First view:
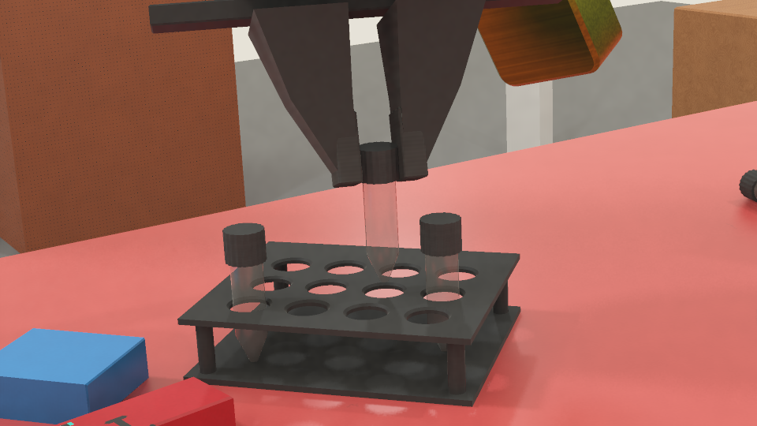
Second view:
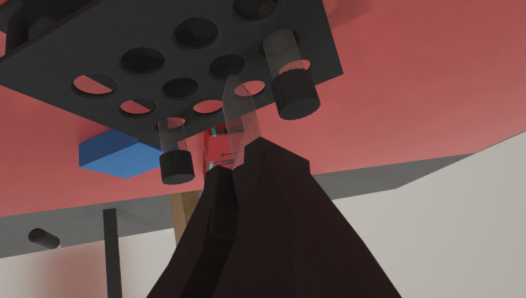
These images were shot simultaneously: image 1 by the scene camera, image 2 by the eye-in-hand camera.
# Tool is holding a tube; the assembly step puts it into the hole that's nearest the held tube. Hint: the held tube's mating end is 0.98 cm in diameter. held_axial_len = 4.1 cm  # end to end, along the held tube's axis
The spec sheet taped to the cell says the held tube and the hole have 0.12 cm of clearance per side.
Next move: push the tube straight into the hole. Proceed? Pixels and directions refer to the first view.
Yes. It's lined up and straight, so push it straight in.
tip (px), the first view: [384, 280]
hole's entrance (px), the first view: [384, 289]
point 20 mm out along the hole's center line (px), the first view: [381, 226]
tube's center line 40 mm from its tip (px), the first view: [377, 151]
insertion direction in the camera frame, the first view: [0.05, 0.96, 0.29]
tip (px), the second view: [231, 76]
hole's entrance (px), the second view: [228, 68]
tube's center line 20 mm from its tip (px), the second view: [244, 131]
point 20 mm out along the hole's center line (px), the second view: [240, 122]
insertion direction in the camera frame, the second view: [-0.23, -0.91, 0.35]
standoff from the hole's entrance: 3.1 mm
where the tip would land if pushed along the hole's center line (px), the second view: [229, 68]
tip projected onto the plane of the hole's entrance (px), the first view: [384, 290]
